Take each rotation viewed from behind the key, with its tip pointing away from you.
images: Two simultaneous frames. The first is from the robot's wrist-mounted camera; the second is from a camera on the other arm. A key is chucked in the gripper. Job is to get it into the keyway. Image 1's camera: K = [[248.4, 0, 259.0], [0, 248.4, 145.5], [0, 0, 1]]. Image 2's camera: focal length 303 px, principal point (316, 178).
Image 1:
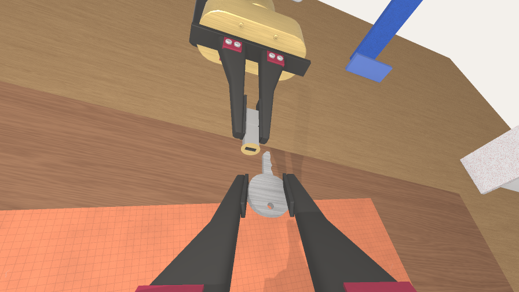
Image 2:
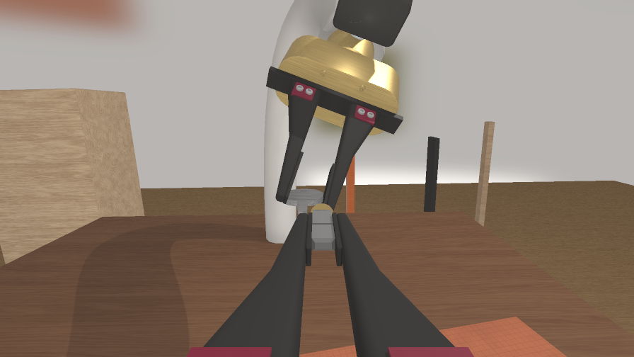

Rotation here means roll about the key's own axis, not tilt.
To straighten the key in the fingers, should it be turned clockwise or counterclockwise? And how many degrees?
20° counterclockwise
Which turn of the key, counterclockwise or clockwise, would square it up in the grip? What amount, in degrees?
20° counterclockwise
